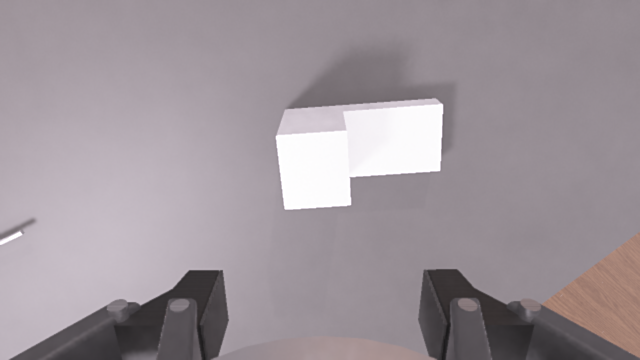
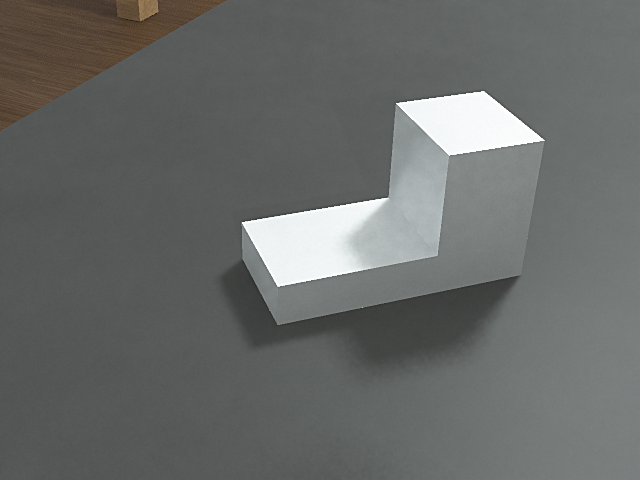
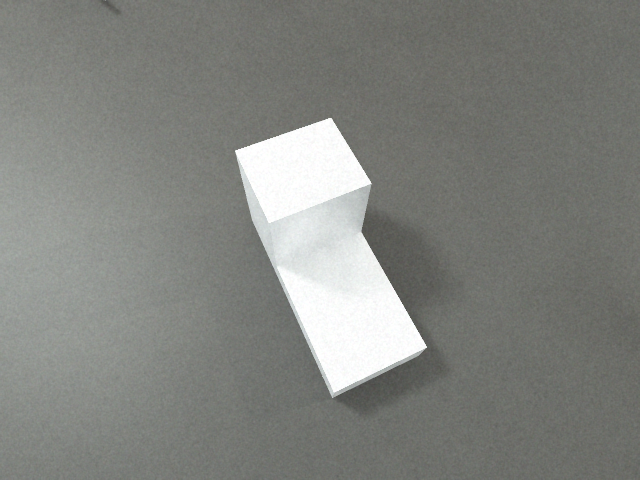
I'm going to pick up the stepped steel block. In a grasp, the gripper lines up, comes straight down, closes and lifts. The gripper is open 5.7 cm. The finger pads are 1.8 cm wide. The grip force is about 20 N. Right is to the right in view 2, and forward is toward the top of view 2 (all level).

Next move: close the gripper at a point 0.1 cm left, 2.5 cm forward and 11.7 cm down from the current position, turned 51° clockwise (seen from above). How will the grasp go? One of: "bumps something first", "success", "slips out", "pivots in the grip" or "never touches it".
bumps something first
